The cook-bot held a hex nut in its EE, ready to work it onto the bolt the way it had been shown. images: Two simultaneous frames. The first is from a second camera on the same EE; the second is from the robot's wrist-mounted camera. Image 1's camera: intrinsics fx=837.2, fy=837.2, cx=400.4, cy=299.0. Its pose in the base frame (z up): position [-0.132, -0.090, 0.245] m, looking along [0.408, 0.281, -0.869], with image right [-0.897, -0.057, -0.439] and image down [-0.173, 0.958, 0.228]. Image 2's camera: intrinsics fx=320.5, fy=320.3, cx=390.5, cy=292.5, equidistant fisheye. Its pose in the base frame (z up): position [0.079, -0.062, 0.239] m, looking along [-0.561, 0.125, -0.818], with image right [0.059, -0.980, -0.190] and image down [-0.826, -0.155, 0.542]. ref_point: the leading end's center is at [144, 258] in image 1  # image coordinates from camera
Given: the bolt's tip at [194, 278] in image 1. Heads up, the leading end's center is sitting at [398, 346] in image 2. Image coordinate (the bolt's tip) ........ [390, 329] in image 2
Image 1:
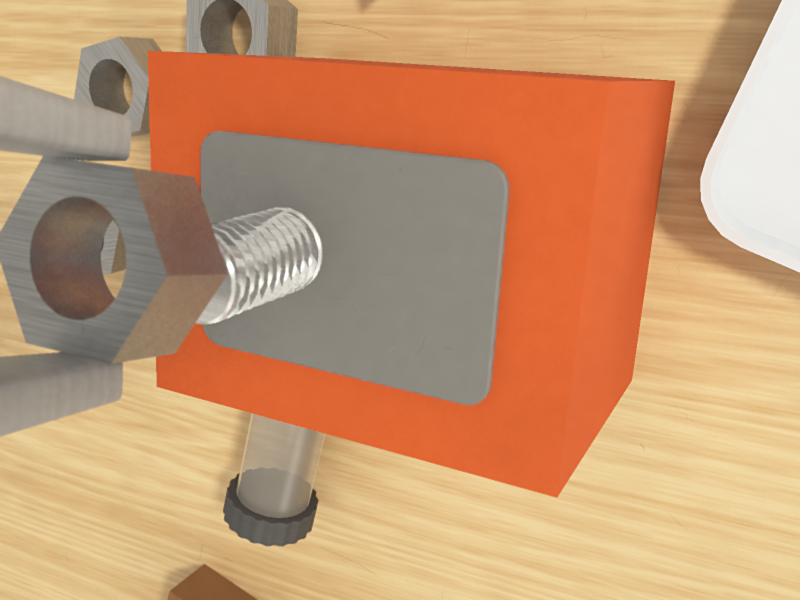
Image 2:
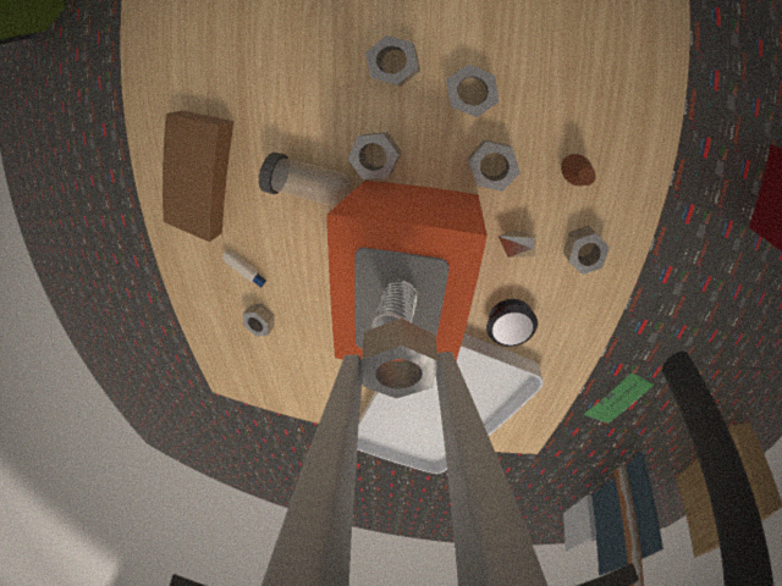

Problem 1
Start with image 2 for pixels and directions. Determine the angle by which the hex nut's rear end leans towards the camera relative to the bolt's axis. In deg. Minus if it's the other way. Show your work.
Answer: If it were straight, the hex nut would be seen about 44° from end-on
It's seen about 46° from end-on
Its rear end leans 46 - 44 = 2° away from the camera, so its leading end points towards the camera
So: -2
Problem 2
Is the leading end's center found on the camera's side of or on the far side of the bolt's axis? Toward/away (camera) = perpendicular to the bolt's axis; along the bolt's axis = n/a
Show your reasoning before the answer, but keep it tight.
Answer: Image 2: leading end at [398, 346], bolt at [390, 329]
Image 1: leading end at [144, 258], bolt at [194, 278]
Let g be the gap along the axis, d the offset away from image 2's camera, and s the offset to the right in image 2
s ≈ 6.1 mm
In image 2 it looks 6.6 mm out along the axis: 0.66 g + 0.75 d - 0.02 s = 6.6
In image 1 it looks 7.3 mm out along the axis: 0.67 g - 0.64 d - 0.38 s = 7.3
Solving: g = 12.5 mm, d = -2.0 mm
So: Camera's side
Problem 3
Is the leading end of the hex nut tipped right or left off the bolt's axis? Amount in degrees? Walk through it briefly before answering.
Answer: Leading end at [398, 346]
10 mm back along its center line: [398, 362]
If it were straight, that would be at [394, 361]
The difference has a component of 4.4 px right
At about 2.23 px/mm, that's 4.4 / 2.23 = 2.0 mm
Its rear end leans asin(2.0 / 10) = 12° that way, so its leading end points left
So: Left, 12°
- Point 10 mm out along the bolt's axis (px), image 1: [159, 289]
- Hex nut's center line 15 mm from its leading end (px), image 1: [85, 258]
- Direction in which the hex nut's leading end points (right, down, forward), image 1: [0.38, -0.04, 0.92]
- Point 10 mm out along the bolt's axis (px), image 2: [386, 342]
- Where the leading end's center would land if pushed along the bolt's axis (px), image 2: [402, 330]
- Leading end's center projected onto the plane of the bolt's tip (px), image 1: [189, 246]
